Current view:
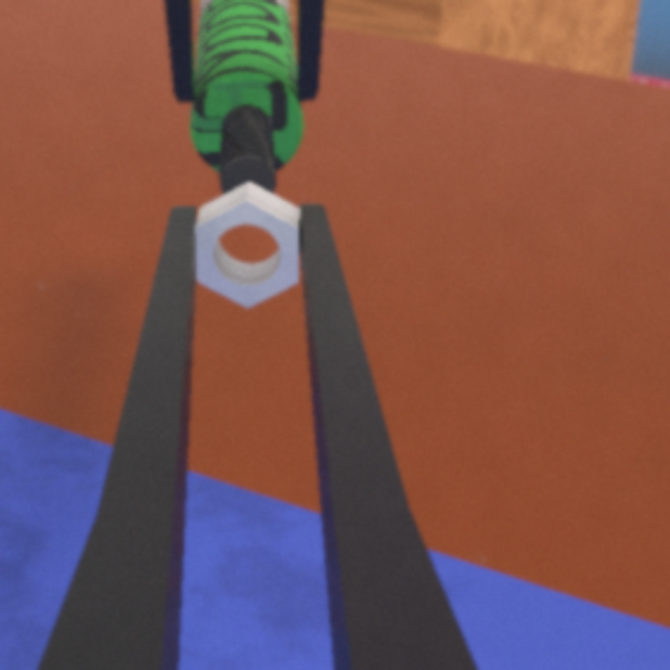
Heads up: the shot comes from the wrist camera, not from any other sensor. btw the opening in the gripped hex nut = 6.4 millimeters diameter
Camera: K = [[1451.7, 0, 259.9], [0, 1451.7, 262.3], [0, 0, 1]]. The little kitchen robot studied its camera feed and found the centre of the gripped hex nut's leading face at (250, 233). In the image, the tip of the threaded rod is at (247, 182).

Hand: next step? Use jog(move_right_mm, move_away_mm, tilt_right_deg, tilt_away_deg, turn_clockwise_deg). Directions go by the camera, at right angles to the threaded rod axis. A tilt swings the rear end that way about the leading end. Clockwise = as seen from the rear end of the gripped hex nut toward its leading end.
jog(-0.1, -1.8, 4, 0, 0)
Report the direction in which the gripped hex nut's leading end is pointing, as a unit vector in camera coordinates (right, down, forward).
[0.05, -0.41, 0.91]
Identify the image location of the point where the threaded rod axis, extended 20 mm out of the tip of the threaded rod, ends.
(249, 263)
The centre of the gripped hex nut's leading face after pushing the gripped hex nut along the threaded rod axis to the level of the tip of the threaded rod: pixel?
(249, 199)
